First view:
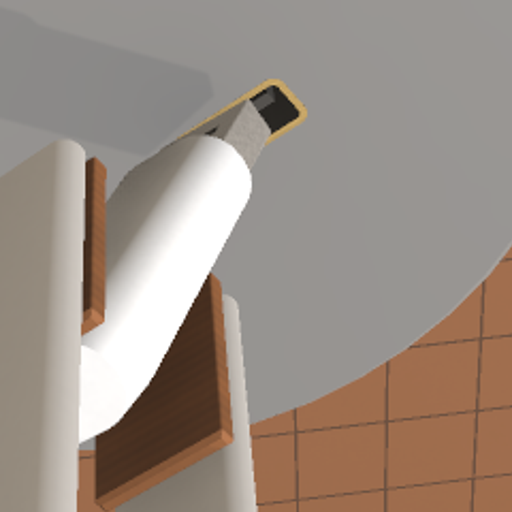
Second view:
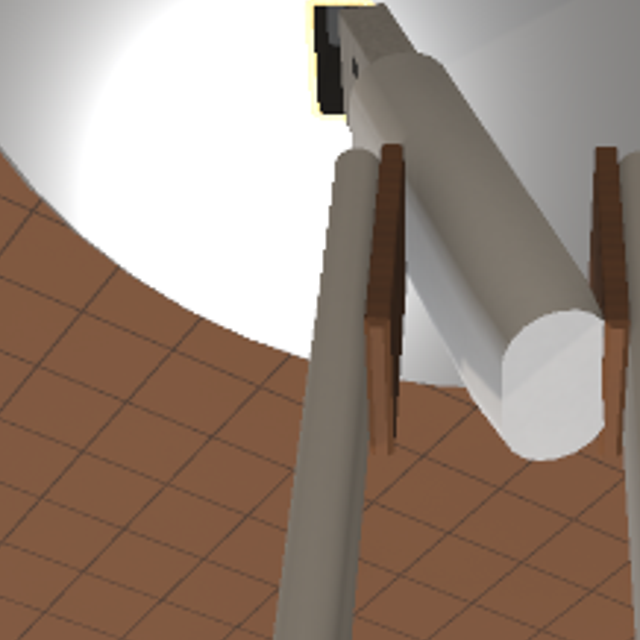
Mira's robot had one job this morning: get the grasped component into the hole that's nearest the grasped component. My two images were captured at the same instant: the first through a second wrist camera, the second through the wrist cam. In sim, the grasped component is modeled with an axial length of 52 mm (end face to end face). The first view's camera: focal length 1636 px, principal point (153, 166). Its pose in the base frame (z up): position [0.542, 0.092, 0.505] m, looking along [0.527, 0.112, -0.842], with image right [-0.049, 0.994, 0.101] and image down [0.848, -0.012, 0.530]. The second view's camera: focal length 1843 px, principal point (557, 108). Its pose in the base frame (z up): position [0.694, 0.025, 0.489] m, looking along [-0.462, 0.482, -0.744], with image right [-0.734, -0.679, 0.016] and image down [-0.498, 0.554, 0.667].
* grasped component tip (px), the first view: (215, 140)
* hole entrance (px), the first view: (240, 129)
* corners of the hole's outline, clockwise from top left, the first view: (178, 144), (274, 82), (302, 114), (207, 174)
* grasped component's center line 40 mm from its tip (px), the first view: (99, 326)
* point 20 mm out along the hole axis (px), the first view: (252, 245)
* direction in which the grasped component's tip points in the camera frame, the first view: [0.28, -0.41, 0.87]
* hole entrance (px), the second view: (342, 60)
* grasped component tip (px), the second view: (364, 63)
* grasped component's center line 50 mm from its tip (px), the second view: (547, 371)
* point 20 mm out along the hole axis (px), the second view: (325, 191)
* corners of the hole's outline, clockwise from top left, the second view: (311, 3), (368, 4), (372, 114), (318, 114)
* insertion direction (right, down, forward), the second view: [-0.02, -0.59, 0.81]
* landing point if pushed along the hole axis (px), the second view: (366, 44)
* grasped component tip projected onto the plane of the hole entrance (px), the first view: (214, 124)
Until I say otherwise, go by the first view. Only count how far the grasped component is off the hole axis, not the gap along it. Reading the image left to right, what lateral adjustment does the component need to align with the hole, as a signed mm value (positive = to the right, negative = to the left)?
+2.7 mm
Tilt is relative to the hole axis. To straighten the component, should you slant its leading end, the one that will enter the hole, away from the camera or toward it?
toward
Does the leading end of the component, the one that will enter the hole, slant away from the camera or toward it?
away
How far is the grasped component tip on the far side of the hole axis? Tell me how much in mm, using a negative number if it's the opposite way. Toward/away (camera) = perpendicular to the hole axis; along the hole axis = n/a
-1.0
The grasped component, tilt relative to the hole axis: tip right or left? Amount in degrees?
right, 16 degrees
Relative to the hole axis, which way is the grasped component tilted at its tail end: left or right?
left
